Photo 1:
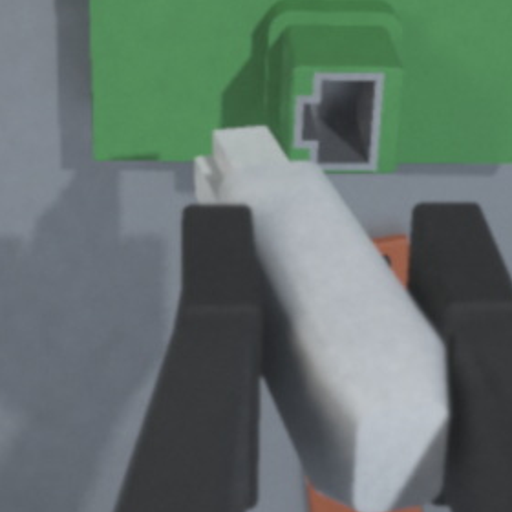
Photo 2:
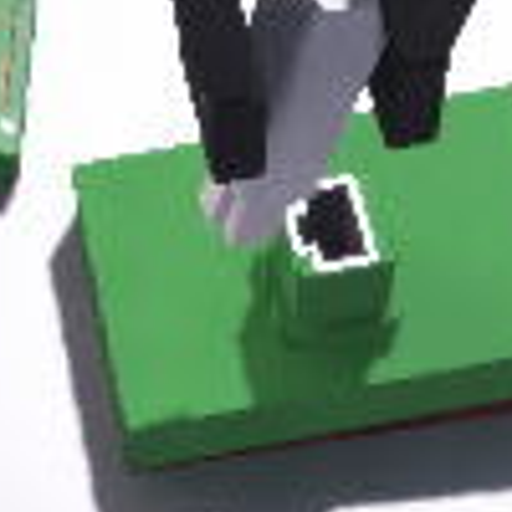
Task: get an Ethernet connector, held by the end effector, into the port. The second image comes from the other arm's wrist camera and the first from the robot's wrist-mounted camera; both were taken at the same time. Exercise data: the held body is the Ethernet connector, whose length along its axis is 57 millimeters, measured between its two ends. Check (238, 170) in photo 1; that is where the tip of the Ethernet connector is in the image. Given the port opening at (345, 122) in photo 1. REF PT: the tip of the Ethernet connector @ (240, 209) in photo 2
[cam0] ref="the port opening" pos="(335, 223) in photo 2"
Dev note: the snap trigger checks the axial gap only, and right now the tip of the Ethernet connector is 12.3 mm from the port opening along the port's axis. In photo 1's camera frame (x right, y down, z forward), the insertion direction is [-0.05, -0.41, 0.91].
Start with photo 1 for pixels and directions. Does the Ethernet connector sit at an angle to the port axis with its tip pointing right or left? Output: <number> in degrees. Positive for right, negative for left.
-11.6
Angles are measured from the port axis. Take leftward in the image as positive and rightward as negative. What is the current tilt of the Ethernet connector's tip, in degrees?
11.6°
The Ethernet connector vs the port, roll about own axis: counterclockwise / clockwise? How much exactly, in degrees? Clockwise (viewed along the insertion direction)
0.9° counterclockwise
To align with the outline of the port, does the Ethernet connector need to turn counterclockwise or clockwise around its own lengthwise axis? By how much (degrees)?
0.9° clockwise
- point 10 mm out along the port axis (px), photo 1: (354, 155)
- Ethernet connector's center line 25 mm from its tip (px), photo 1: (294, 270)
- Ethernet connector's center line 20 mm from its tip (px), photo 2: (271, 133)
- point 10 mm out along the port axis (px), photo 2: (338, 191)
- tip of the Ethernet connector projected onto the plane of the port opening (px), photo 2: (239, 248)
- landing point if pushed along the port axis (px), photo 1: (235, 128)
